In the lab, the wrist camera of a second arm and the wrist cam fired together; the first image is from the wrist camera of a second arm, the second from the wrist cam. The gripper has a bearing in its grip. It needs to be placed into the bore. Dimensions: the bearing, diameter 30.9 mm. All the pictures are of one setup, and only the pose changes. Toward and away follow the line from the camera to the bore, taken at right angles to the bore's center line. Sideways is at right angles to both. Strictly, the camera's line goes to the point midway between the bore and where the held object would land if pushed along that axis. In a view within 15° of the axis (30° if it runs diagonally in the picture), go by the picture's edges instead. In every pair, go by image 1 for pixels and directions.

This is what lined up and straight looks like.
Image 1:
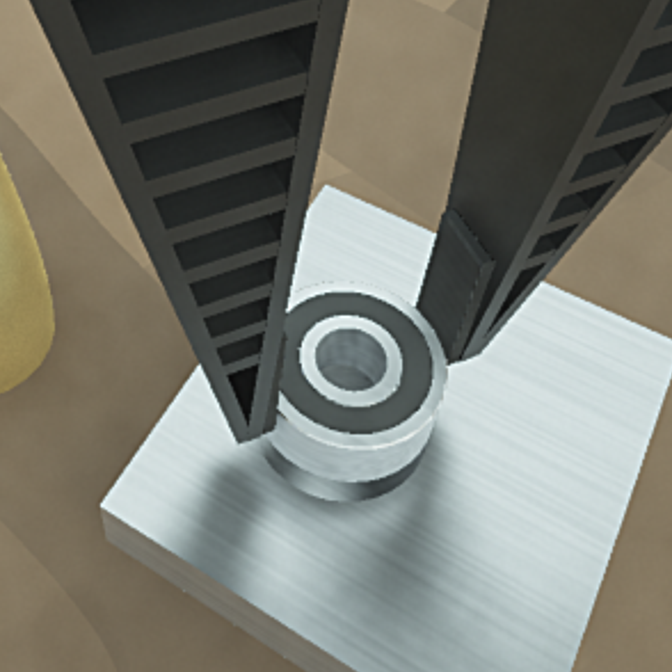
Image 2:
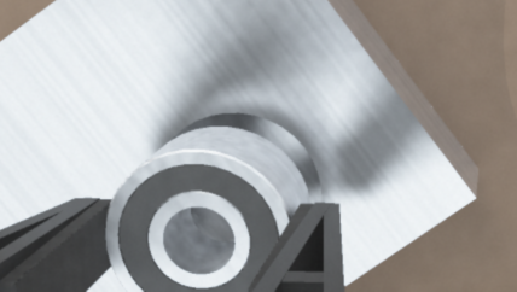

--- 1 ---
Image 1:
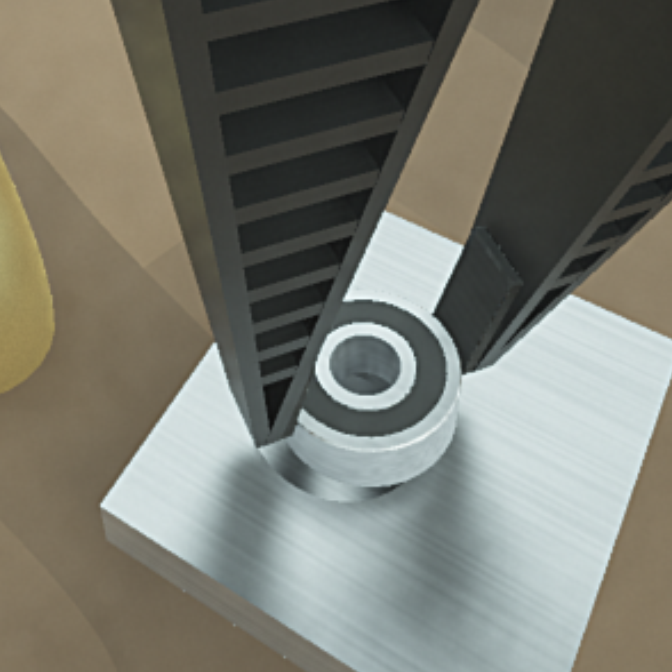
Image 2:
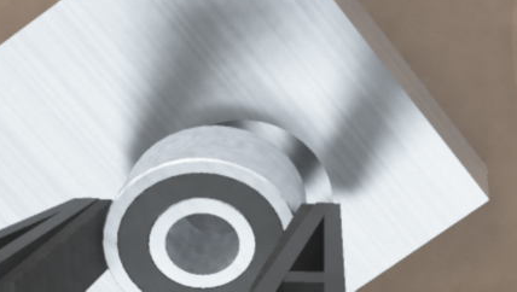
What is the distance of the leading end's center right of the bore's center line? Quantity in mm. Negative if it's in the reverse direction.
+3.8

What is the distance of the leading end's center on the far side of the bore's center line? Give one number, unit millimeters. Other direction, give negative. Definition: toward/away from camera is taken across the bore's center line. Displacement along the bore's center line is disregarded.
+1.4

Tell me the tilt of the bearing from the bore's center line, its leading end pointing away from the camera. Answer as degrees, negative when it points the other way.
-1

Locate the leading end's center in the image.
(364, 402)

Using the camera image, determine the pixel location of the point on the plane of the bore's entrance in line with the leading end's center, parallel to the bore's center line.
(361, 414)

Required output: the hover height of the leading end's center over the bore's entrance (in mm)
4.4 mm

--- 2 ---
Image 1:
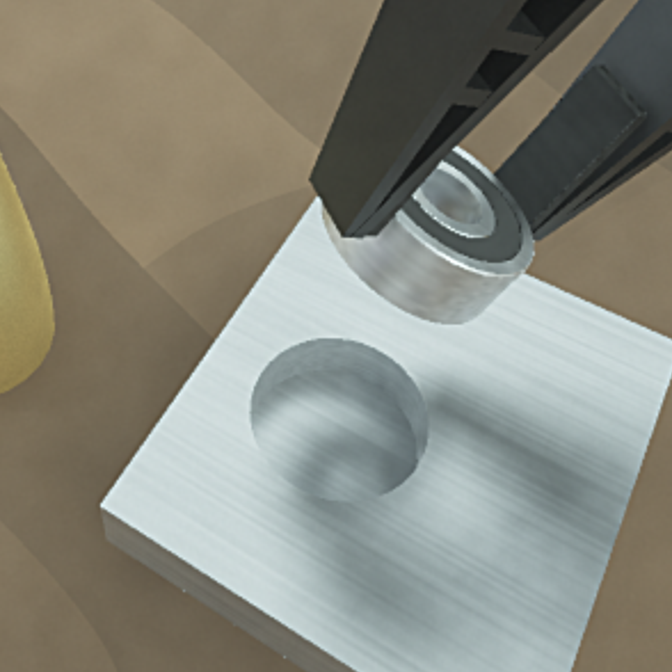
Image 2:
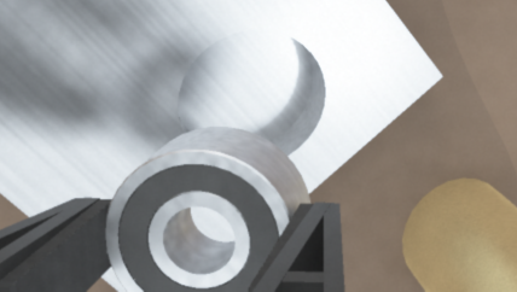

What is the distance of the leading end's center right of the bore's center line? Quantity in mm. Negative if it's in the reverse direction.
+4.0

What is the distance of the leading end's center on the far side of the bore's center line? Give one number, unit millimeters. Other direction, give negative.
+14.0

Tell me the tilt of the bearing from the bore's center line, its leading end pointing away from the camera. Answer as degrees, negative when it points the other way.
-16

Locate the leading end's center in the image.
(404, 244)

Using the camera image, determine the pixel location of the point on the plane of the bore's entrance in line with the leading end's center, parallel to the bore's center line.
(376, 354)

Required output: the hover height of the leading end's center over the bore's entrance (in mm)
33.7 mm

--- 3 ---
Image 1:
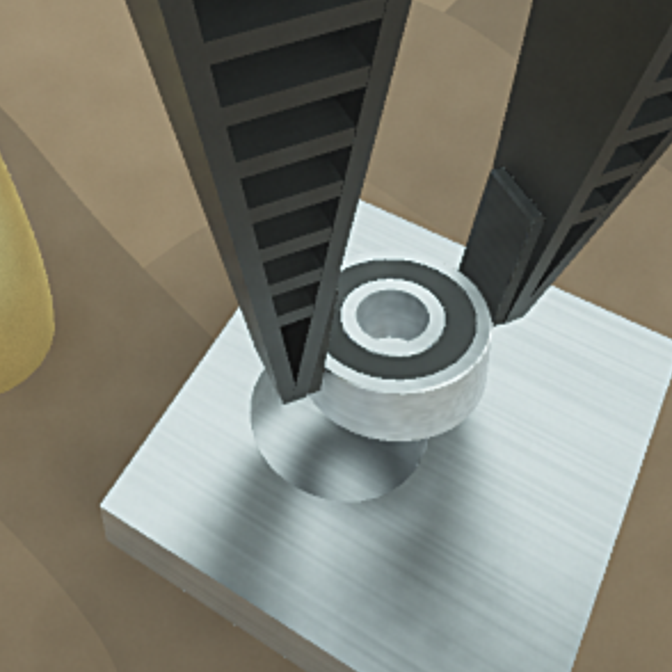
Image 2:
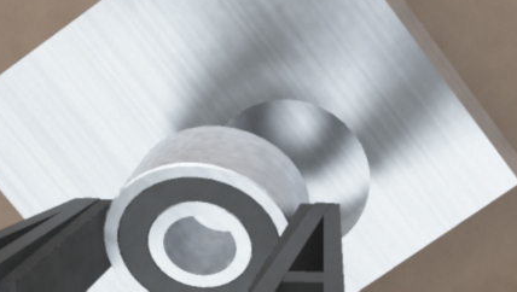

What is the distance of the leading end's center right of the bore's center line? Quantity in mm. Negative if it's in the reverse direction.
+6.5

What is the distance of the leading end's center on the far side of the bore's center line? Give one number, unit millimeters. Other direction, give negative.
+5.3

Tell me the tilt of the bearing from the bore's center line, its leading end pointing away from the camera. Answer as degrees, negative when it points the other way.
-8

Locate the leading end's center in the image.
(391, 364)

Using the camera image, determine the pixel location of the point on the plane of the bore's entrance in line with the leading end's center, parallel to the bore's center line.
(381, 399)

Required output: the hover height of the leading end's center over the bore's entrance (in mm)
12.4 mm

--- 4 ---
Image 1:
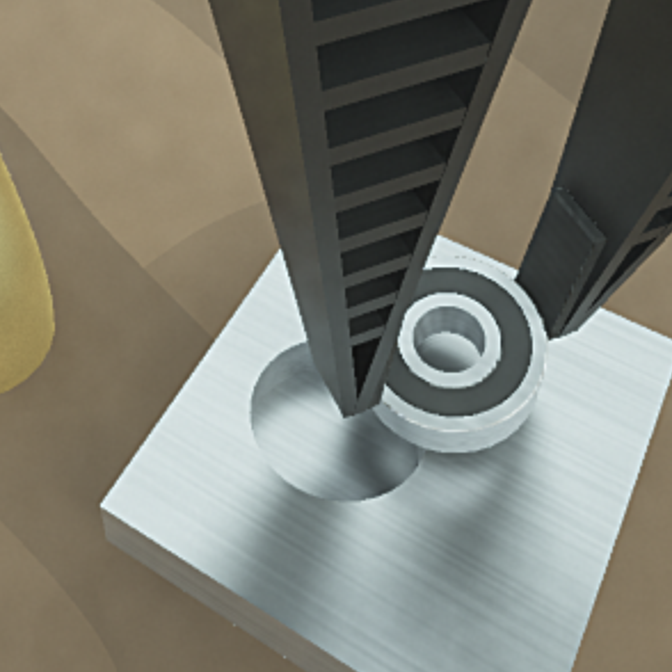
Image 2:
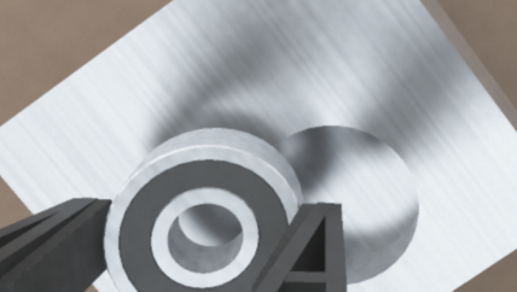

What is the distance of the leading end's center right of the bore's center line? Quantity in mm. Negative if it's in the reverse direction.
+15.2

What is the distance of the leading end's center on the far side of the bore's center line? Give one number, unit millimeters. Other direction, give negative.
+12.8

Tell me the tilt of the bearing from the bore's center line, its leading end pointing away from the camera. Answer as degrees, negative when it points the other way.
+13

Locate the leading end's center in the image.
(447, 364)

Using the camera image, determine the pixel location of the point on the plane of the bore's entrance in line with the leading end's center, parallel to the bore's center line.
(440, 383)

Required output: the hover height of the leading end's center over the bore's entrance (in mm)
6.7 mm
